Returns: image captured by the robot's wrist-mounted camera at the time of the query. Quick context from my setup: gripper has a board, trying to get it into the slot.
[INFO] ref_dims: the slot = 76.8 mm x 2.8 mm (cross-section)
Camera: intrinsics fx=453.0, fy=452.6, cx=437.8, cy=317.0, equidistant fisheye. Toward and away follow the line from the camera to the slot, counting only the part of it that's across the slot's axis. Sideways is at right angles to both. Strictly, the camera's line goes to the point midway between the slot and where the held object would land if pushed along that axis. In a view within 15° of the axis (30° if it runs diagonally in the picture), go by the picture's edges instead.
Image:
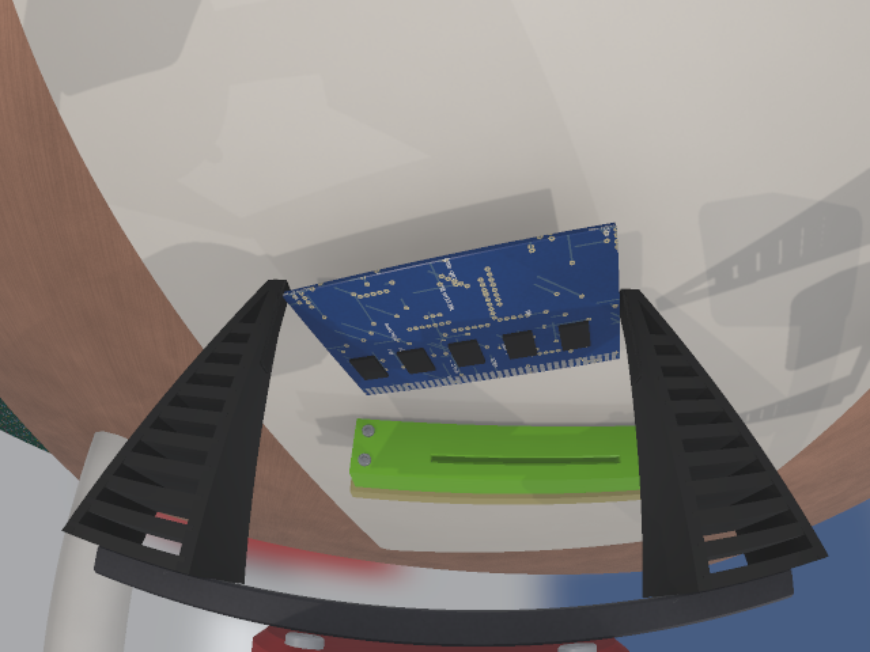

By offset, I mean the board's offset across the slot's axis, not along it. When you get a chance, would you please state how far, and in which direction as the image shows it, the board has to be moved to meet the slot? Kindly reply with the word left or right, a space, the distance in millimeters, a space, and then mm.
right 23 mm

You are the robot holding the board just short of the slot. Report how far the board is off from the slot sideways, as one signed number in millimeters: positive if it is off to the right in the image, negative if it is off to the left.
-23 mm

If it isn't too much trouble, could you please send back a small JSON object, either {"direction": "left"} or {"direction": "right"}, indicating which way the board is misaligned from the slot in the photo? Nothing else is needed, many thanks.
{"direction": "left"}

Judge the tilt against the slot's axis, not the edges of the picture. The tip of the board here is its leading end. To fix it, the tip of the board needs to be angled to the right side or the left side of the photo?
It needs to be angled to the left side.
